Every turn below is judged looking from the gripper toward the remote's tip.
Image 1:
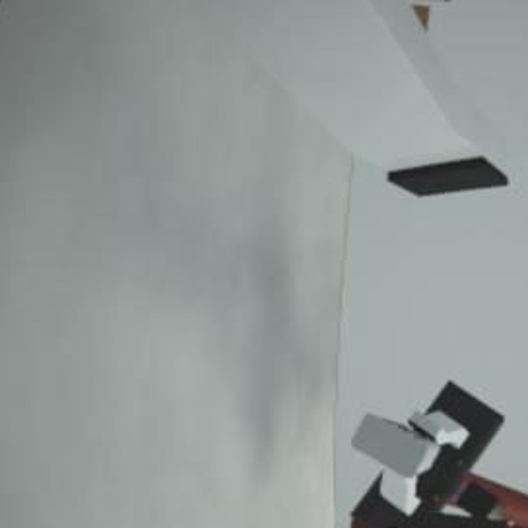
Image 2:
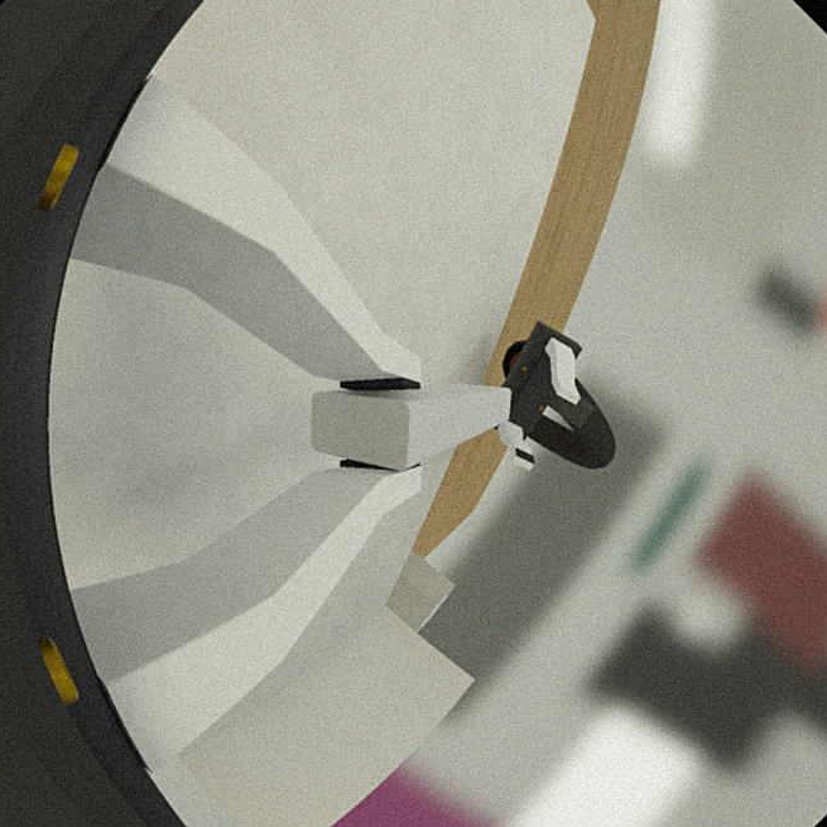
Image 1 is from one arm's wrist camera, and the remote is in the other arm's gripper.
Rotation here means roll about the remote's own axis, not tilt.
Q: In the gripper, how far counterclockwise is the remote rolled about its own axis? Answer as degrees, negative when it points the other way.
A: -8

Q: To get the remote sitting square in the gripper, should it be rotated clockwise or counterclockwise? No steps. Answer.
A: Counterclockwise
